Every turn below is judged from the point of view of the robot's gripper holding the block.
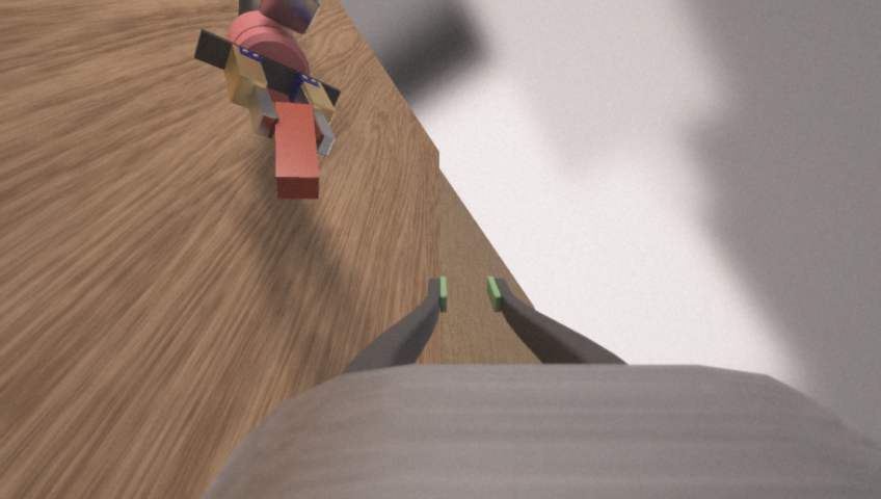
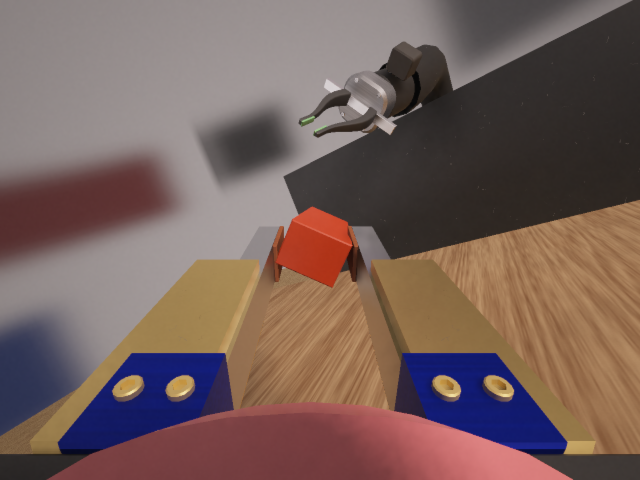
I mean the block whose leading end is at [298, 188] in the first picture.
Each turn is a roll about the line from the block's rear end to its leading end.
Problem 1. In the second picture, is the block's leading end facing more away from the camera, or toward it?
away
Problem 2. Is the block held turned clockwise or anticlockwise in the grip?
clockwise
